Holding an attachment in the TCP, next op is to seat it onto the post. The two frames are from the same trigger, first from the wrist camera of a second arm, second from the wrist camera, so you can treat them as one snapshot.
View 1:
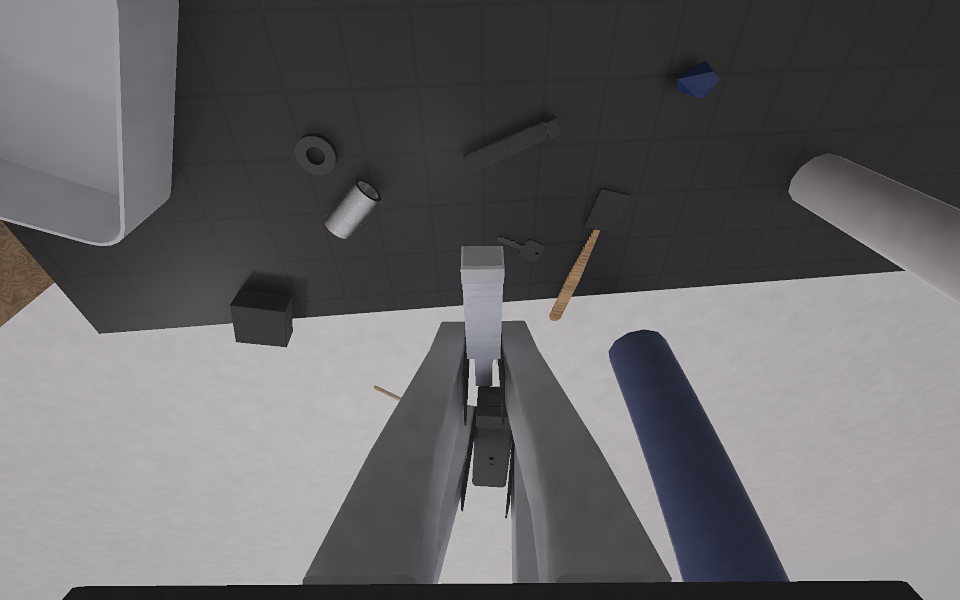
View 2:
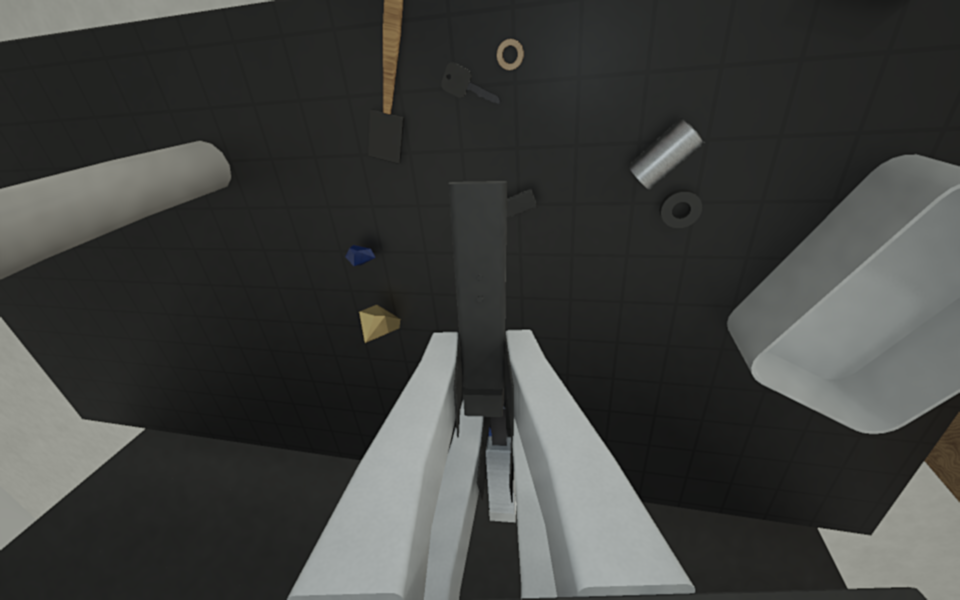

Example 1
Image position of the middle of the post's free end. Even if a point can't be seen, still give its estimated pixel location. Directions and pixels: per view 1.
[483, 381]
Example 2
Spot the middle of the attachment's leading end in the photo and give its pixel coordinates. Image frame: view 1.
[496, 400]
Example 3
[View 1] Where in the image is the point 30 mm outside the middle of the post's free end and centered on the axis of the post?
[484, 421]
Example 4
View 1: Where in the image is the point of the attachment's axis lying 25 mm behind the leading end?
[493, 432]
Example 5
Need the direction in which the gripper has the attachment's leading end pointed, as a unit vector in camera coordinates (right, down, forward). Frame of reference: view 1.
[0.02, -0.69, -0.73]
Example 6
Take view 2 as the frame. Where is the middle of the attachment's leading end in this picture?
[484, 406]
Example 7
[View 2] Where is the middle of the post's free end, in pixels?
[497, 403]
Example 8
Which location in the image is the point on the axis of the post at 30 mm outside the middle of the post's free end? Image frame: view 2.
[494, 332]
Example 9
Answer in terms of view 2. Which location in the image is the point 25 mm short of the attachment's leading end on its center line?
[482, 345]
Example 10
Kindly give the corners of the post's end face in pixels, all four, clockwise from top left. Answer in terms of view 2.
[492, 401], [504, 401], [503, 405], [491, 405]
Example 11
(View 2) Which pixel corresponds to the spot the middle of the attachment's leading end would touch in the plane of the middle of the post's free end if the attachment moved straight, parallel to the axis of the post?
[484, 413]
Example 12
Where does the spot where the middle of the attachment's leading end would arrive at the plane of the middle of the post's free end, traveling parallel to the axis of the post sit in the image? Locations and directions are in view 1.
[496, 396]
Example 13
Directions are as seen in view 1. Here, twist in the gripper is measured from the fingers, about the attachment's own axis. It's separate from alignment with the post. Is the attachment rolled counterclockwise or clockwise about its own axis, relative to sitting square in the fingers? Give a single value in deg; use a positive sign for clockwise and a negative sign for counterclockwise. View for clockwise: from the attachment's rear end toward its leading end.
5
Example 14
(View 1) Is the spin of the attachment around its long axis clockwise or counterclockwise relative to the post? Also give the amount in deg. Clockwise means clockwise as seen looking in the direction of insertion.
3 deg counterclockwise
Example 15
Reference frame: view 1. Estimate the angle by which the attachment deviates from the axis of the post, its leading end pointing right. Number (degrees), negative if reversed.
2
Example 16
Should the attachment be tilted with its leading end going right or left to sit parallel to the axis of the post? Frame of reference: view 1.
left
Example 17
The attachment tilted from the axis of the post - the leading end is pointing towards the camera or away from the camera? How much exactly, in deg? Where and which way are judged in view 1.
0 deg
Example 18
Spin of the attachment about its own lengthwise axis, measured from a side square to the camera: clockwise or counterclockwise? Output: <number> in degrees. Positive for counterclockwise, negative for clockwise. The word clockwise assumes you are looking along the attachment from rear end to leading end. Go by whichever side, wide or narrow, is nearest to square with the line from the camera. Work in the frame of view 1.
-3
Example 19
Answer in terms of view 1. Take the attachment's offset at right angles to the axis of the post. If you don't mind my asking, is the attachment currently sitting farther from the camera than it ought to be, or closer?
closer
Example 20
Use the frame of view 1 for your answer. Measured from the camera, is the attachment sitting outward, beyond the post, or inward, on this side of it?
Inward
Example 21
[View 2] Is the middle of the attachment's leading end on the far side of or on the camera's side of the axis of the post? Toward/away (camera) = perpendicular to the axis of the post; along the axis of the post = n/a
camera's side
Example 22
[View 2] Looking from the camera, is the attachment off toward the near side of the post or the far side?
Near side
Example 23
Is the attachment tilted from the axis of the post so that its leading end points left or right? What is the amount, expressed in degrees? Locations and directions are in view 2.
2 deg left
